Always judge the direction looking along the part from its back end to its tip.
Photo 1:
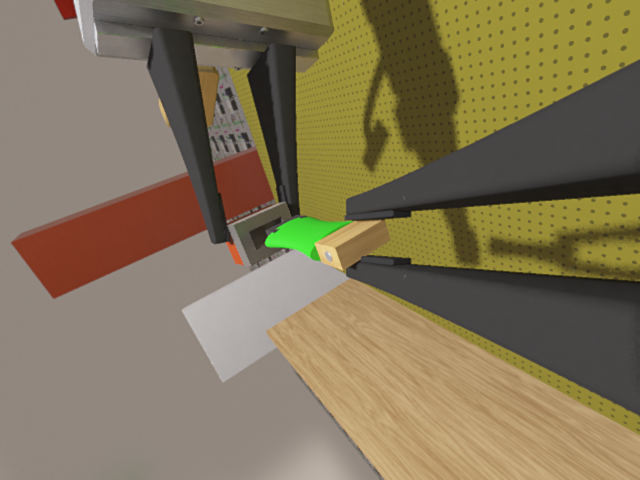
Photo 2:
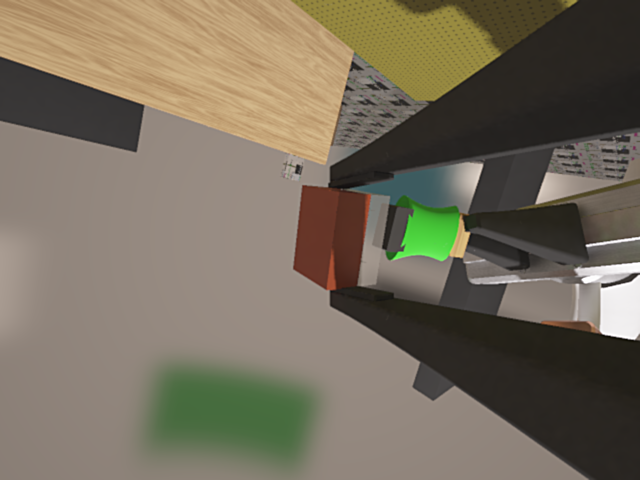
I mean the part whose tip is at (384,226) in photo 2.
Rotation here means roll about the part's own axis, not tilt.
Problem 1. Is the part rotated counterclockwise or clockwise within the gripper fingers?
Counterclockwise
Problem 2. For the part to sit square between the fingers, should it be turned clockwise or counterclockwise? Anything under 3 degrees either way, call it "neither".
Clockwise
